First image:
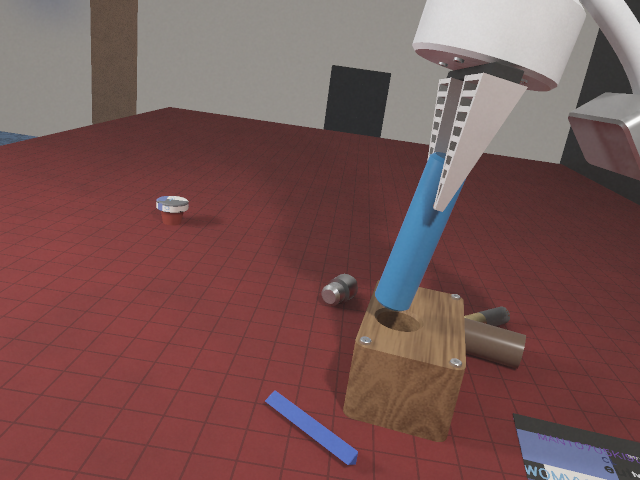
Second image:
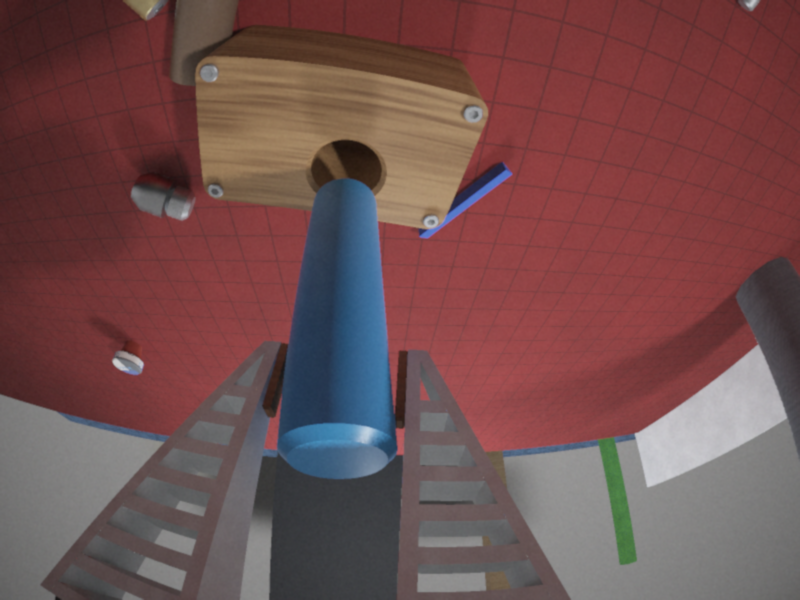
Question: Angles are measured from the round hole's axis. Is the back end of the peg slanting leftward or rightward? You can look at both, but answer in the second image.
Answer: It slants rightward.

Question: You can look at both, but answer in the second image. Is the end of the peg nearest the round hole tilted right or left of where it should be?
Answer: left

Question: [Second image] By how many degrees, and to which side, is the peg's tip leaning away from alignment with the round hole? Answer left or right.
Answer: 2 degrees, left

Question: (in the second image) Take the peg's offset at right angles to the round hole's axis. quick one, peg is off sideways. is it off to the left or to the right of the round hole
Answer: to the right

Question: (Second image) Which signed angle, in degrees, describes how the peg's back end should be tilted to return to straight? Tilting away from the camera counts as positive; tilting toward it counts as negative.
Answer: +10°

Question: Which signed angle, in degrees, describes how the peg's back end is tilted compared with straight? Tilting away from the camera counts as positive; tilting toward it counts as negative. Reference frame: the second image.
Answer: -10°

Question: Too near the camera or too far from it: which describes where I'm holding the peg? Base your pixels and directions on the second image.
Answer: Too far from it.

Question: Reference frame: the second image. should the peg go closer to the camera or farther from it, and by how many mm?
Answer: closer to the camera, 6.4 mm
